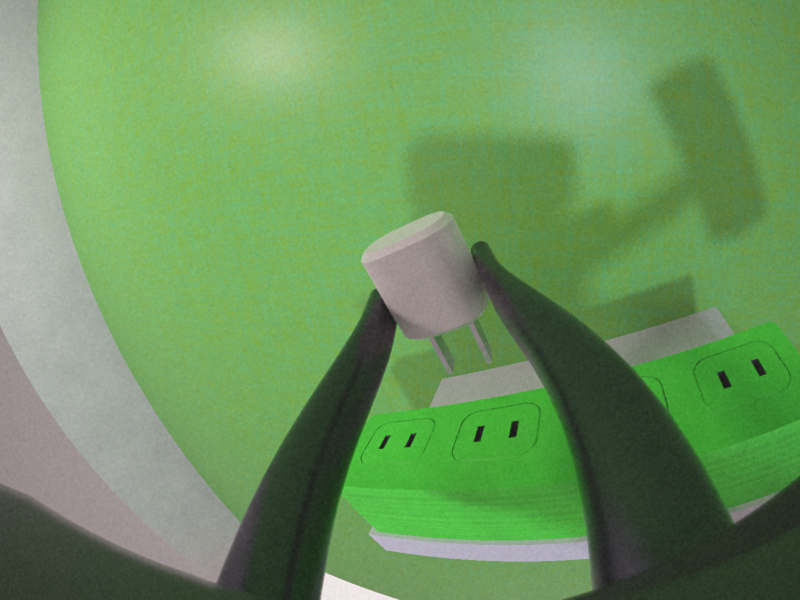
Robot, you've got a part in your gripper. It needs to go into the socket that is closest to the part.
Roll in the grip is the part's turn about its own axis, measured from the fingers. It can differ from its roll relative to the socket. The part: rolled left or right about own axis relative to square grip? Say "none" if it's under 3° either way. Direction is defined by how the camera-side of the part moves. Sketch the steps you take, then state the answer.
Across its tip, its midline runs from [450, 368] to [492, 356]
Square in the fingers, that would run from [450, 371] to [491, 354]
So it's rolled about 9° left
=> Left

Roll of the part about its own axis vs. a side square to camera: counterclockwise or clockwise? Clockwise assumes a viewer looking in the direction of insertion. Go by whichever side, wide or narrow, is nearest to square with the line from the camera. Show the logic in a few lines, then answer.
Across its tip, its midline runs from [450, 368] to [492, 356]
Square to the camera, that would run from [450, 373] to [491, 352]
So it's rolled about 19° clockwise
=> Clockwise

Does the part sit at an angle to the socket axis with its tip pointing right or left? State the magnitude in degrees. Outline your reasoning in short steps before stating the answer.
Tip at [470, 363]
30 mm back along its center line: [429, 281]
If it were straight, that would be at [428, 279]
The difference has a component of 0.1 px left
At about 3.58 px/mm, that's 0.1 / 3.58 = 0.0 mm
Its rear end leans asin(0.0 / 30) = 0° that way
=> 0°

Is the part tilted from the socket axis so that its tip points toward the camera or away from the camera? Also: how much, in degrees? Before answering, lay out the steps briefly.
Tip at [470, 363]
30 mm back along its center line: [429, 281]
If it were straight, that would be at [428, 279]
The difference has a component of 1.7 px toward the camera
At about 0.96 px/mm, that's 1.7 / 0.96 = 1.8 mm
Its rear end leans asin(1.8 / 30) = 3° that way, so its tip points away from the camera
=> Away, 3°

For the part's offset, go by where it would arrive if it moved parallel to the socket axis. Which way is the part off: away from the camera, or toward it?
away

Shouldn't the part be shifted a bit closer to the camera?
Yes

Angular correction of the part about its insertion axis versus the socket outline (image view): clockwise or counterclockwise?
clockwise

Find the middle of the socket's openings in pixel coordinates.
[496, 431]

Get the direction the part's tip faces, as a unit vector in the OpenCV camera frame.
[0.46, 0.82, 0.33]

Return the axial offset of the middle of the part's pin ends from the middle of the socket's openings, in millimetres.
26.1 mm

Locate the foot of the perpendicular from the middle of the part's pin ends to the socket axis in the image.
[467, 373]

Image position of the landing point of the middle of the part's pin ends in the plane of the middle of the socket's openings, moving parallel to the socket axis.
[498, 420]
